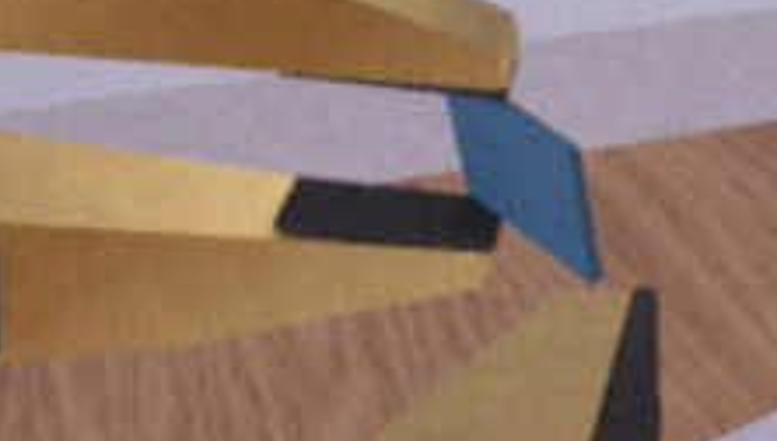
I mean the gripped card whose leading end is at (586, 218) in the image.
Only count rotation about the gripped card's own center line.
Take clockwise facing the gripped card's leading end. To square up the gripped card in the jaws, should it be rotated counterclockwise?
no
